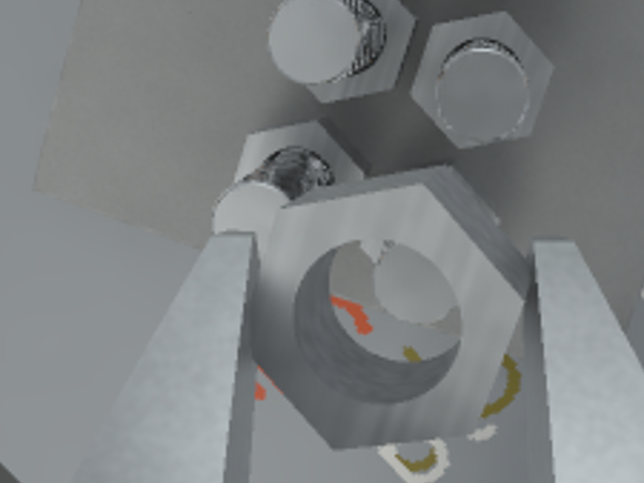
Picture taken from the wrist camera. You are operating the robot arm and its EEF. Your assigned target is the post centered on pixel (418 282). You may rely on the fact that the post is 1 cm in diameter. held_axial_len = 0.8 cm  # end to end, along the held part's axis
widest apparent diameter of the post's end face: 91 px
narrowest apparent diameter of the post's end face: 87 px
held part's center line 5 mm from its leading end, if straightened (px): [397, 309]
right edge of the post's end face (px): [463, 283]
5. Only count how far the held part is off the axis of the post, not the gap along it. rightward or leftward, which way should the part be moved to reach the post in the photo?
leftward
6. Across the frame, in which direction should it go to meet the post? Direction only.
left
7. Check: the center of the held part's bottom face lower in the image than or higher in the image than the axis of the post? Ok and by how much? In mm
higher, 9.1 mm
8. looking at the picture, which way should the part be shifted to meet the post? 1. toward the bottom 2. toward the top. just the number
1
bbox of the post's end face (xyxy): [372, 238, 463, 325]
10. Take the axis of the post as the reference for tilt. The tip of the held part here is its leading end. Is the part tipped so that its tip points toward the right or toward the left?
Its tip points toward the right.
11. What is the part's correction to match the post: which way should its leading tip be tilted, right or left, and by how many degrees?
Left, 7 degrees
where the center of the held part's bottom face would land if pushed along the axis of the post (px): [429, 197]
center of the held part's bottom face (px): [403, 288]
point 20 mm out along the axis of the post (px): [404, 341]
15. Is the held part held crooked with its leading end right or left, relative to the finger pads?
right
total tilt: 7 degrees
